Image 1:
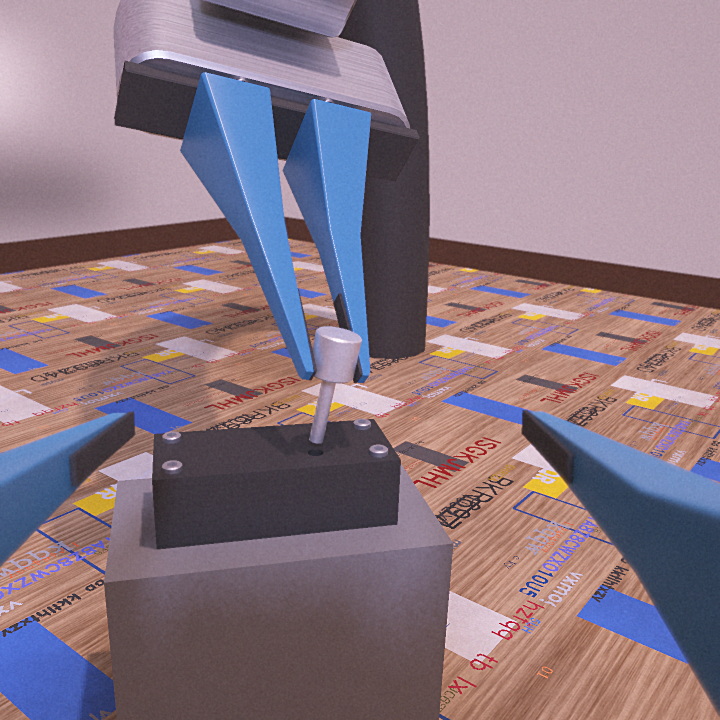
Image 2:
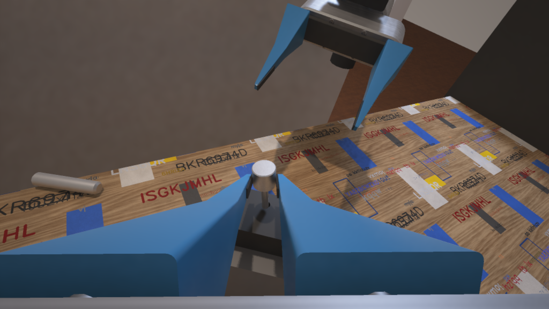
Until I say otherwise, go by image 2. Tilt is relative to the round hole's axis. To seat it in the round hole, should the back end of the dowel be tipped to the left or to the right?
right
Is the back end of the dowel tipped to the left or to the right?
left
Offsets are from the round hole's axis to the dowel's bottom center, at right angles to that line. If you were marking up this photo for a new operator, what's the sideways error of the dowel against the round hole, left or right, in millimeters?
Left, 0.6 mm
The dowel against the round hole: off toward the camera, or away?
toward the camera
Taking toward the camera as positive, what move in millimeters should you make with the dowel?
-3.4 mm
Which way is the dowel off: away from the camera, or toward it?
toward
